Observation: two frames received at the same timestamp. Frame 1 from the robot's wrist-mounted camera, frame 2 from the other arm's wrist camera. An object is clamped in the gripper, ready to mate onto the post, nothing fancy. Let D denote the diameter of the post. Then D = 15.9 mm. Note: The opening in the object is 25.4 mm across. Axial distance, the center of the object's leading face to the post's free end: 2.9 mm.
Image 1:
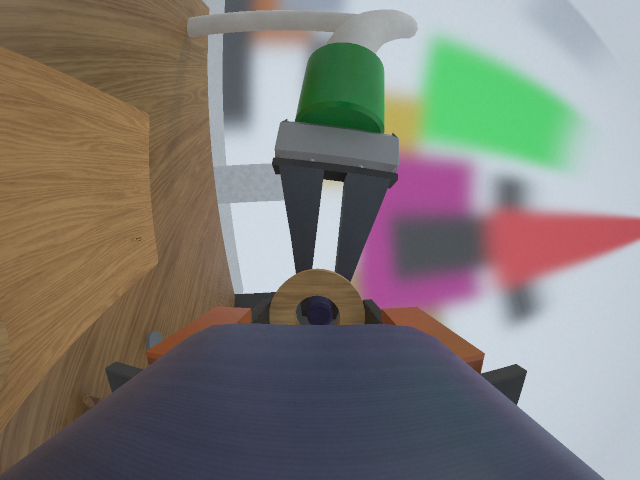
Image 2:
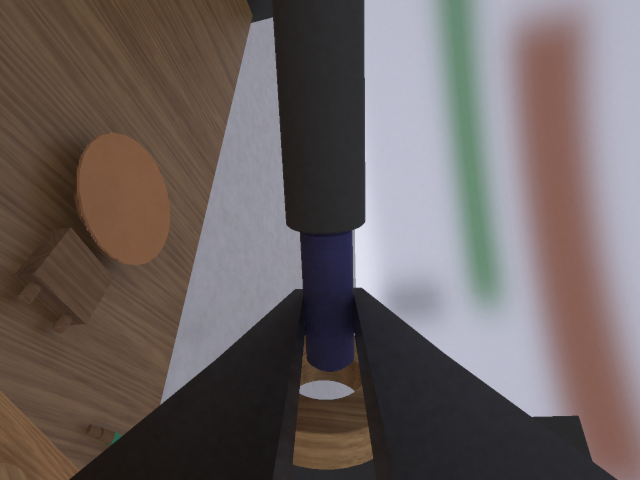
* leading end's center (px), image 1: (317, 312)
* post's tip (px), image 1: (320, 316)
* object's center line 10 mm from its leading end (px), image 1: (317, 317)
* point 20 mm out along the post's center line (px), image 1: (321, 325)
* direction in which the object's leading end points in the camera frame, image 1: [0.02, 0.03, 1.00]
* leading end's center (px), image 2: (325, 373)
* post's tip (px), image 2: (330, 361)
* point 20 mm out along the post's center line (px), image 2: (332, 411)
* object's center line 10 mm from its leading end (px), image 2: (324, 398)
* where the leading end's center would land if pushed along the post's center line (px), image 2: (324, 365)
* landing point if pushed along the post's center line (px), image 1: (317, 311)

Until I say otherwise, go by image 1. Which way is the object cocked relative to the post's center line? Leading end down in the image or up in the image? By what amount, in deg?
up, 1.2°

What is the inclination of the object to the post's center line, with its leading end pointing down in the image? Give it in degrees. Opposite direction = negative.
-1.2

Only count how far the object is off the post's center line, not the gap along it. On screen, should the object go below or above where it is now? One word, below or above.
below

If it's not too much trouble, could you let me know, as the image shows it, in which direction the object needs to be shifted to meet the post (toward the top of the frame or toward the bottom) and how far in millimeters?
Toward the bottom of the frame, 2.8 mm

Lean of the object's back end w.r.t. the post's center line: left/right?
left
